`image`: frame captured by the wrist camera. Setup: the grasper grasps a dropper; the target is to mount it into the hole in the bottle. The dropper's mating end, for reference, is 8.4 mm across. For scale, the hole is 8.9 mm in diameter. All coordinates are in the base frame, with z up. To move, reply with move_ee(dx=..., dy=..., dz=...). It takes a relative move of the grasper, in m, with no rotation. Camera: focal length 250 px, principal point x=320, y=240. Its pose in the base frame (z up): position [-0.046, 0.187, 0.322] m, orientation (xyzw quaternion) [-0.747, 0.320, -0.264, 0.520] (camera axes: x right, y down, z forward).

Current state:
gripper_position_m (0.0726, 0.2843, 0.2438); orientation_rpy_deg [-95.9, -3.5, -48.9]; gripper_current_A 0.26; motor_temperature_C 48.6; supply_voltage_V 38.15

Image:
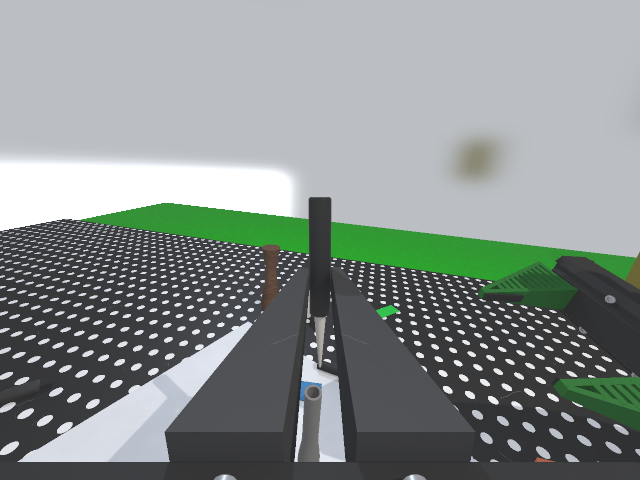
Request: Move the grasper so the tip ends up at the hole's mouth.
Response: move_ee(dx=-0.0113, dy=-0.0046, dz=-0.0116)

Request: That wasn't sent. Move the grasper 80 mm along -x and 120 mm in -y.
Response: move_ee(dx=-0.0800, dy=-0.1200, dz=0.0000)
